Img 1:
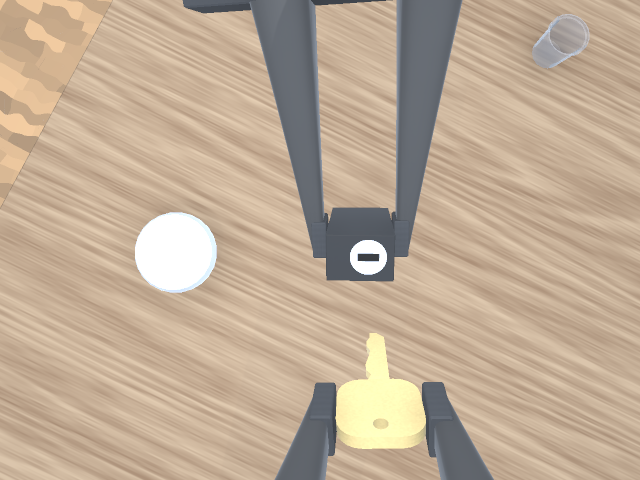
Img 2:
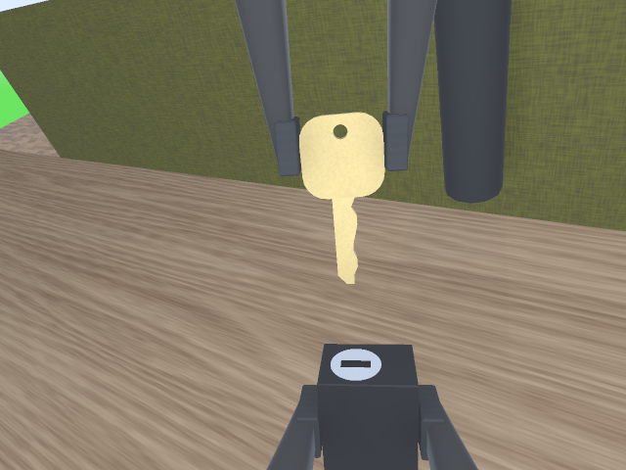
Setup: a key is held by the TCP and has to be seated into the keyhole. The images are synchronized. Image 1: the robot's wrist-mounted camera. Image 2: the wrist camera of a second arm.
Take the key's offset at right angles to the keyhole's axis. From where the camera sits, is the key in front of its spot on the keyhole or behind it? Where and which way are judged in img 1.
behind

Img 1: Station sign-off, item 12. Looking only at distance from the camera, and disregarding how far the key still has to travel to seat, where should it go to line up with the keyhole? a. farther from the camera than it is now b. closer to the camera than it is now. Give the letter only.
b

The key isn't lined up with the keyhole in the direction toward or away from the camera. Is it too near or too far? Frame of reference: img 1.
Too far
